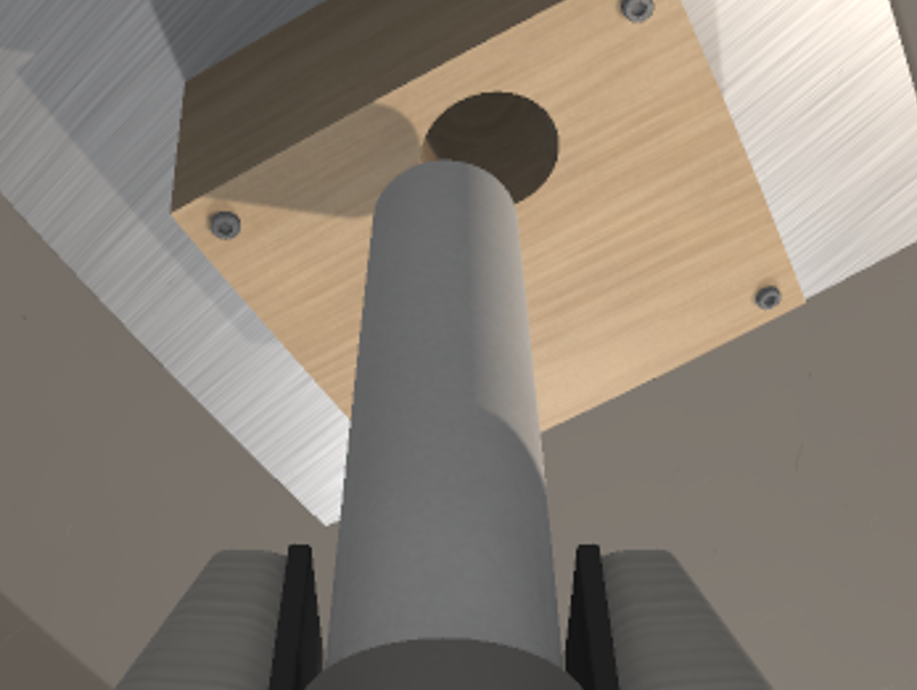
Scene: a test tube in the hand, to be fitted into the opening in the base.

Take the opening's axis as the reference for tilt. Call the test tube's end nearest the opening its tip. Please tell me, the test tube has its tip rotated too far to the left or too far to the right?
Too far to the right.

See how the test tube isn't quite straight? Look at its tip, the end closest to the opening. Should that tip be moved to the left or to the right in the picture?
Left

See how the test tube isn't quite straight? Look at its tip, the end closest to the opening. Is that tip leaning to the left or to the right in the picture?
Right

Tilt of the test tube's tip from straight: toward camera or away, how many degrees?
Away, 7.9°

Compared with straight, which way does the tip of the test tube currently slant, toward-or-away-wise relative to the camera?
Away from the camera

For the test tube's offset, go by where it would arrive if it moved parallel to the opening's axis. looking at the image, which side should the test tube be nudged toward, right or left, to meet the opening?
right
